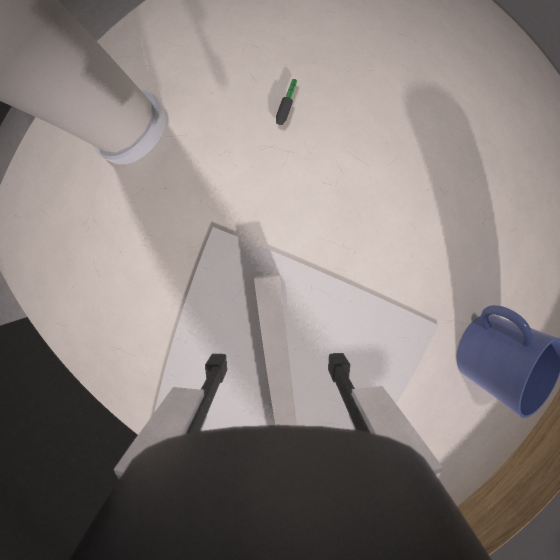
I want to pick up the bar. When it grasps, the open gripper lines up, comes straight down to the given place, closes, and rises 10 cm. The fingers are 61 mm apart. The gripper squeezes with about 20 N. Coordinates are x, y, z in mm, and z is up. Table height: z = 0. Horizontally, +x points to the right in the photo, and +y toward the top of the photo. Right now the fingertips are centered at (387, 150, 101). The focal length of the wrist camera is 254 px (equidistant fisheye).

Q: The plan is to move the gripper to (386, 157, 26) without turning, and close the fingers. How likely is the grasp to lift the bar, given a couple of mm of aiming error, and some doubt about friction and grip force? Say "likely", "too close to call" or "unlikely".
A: unlikely

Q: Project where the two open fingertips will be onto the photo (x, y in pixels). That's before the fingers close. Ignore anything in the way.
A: (241, 318) and (310, 318)

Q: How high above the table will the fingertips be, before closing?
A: 26 mm

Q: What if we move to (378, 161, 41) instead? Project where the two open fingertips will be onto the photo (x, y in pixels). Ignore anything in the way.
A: (229, 318) and (303, 318)

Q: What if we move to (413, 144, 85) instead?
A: (271, 362) and (360, 358)

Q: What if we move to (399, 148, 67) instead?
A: (251, 345) and (335, 344)

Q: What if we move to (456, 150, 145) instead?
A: (363, 400) and (465, 382)
